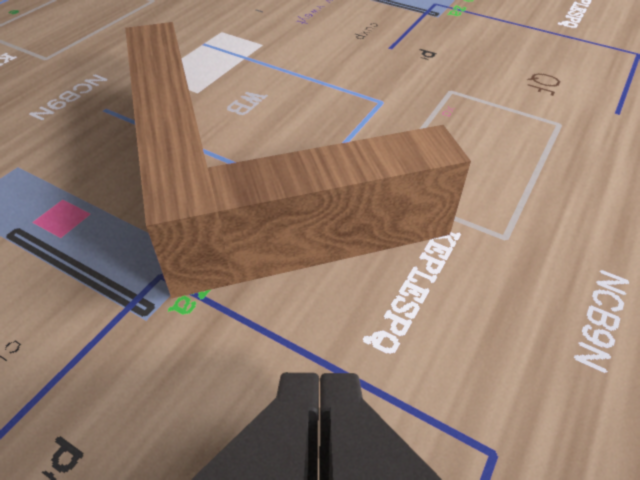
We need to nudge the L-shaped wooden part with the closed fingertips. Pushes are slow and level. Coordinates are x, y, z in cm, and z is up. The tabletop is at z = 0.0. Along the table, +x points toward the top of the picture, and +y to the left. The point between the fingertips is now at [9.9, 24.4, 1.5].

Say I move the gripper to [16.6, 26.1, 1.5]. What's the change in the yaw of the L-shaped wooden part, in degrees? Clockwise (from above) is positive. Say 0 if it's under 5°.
0

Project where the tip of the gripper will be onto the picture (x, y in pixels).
[267, 212]
